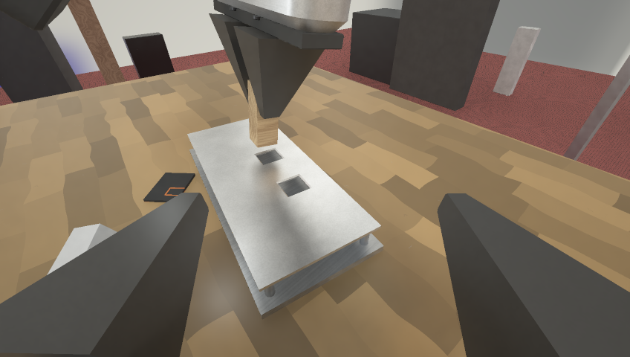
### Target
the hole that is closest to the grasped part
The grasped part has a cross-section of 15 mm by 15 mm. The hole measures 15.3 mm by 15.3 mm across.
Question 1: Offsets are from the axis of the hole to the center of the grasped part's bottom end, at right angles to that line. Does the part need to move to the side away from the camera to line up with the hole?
No
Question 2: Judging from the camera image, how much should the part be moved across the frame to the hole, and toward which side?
3 mm toward the right
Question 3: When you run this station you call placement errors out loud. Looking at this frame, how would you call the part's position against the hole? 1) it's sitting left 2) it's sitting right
1
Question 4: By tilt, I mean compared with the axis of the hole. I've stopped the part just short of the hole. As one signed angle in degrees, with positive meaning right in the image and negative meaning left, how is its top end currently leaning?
8°
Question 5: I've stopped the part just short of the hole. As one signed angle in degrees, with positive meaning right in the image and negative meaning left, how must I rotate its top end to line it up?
-8°
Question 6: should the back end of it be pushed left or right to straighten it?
left
